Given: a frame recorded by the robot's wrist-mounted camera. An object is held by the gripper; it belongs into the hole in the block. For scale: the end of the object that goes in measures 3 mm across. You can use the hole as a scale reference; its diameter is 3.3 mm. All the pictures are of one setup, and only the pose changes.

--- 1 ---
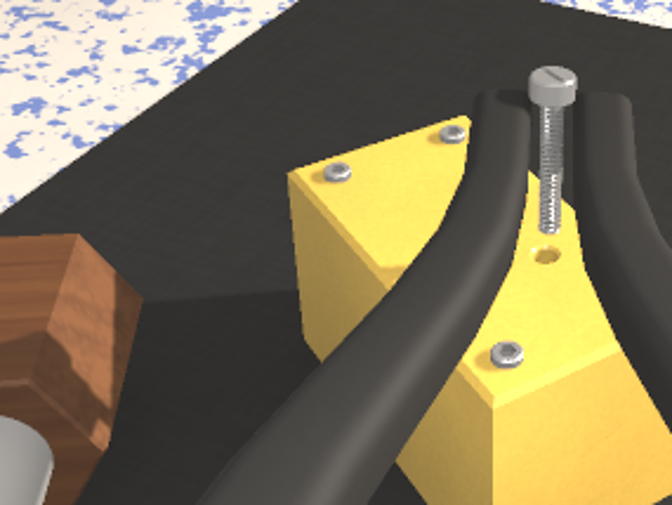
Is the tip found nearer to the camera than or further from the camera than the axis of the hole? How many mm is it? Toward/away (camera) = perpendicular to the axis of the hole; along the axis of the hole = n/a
0.9 mm nearer

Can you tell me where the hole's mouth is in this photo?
[545, 254]

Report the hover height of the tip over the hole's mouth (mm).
4.8

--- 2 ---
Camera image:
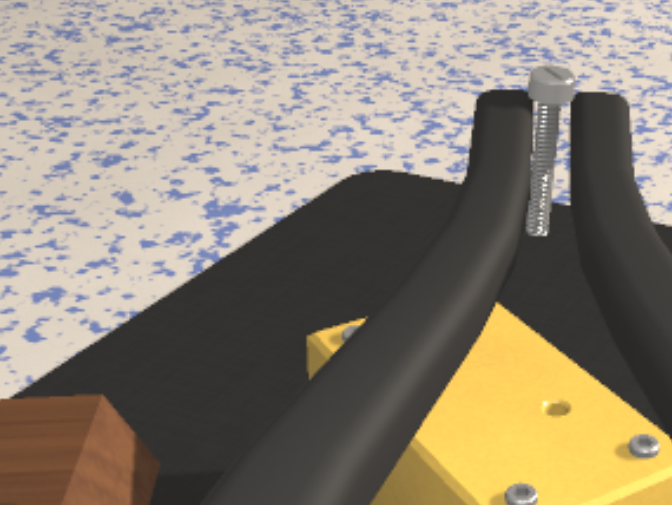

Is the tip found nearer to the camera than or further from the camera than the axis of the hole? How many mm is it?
1.0 mm nearer

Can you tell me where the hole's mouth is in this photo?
[556, 407]

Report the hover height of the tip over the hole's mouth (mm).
27.1

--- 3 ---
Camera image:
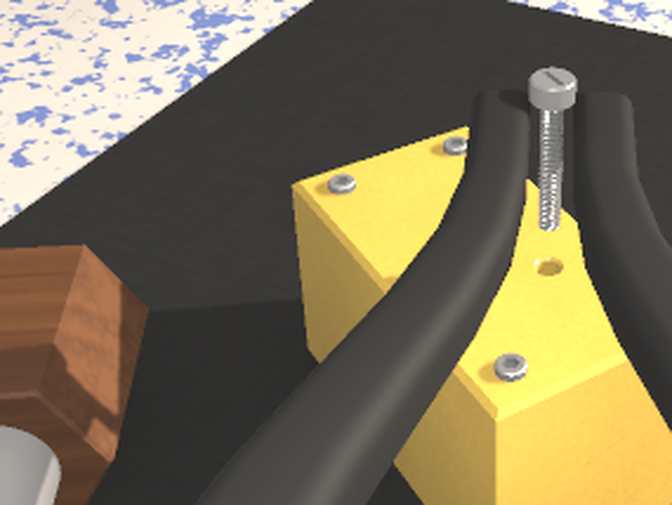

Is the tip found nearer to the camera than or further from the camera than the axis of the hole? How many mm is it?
0.0 mm

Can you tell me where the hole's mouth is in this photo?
[548, 266]

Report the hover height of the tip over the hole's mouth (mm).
6.8

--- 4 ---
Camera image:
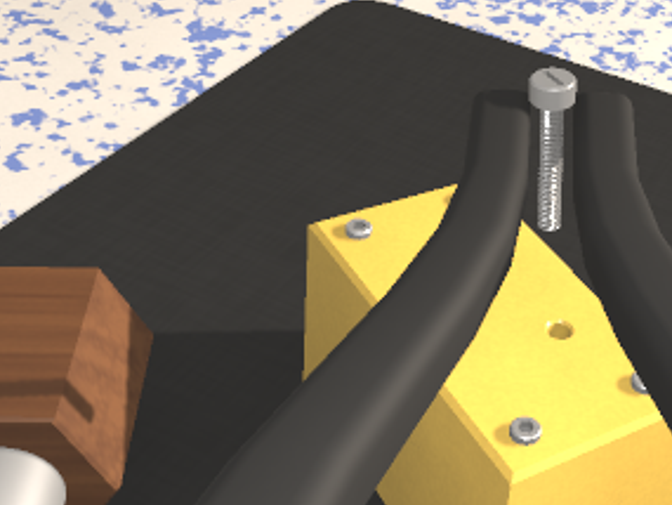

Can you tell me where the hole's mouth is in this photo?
[559, 329]

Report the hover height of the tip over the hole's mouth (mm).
17.4

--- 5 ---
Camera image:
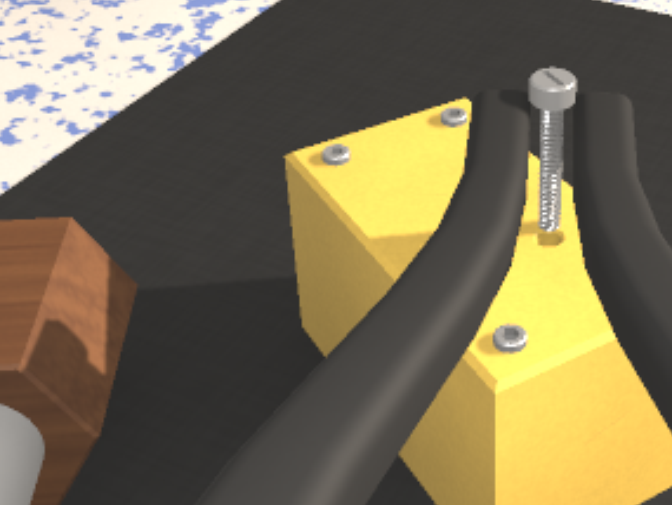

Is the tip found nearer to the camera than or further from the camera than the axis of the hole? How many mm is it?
2.4 mm further

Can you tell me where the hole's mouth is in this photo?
[548, 237]

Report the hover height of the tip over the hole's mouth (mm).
0.2

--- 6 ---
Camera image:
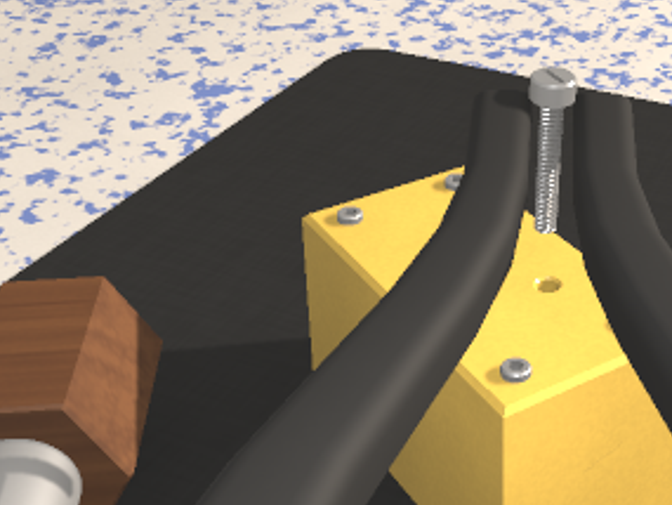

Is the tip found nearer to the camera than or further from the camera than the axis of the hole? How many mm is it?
8.9 mm nearer

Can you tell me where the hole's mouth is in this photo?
[547, 284]

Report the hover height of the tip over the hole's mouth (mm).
14.7

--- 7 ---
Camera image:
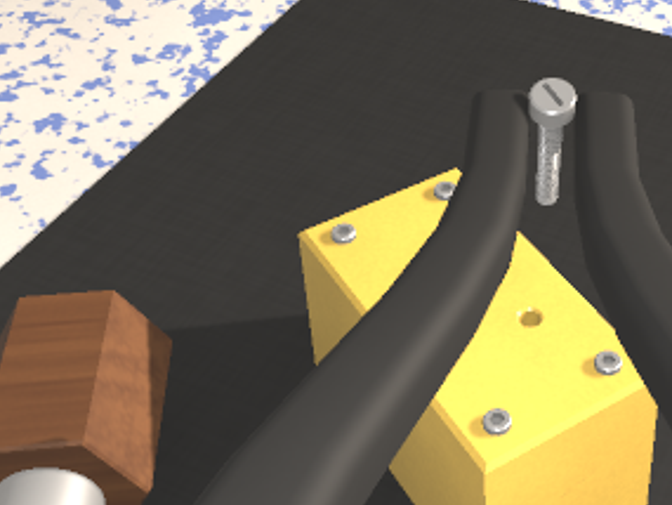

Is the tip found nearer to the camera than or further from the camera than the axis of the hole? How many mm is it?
4.2 mm nearer

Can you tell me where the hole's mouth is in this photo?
[529, 317]

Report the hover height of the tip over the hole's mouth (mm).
27.8

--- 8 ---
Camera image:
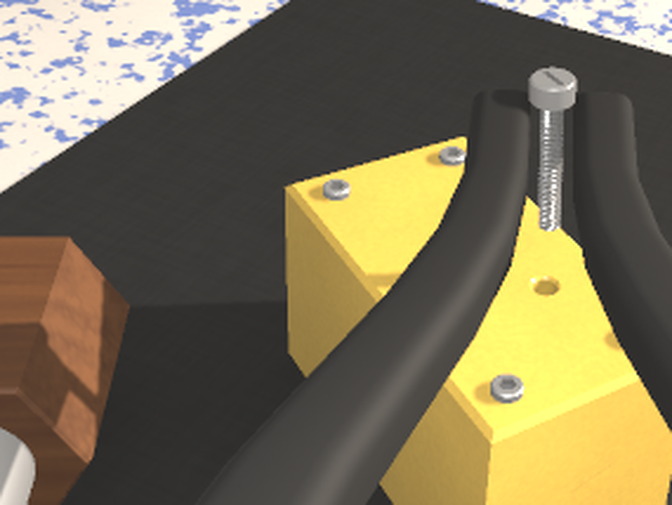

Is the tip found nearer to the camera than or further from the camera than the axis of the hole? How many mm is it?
2.8 mm further

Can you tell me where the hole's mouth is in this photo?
[544, 285]

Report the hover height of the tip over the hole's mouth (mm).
7.8
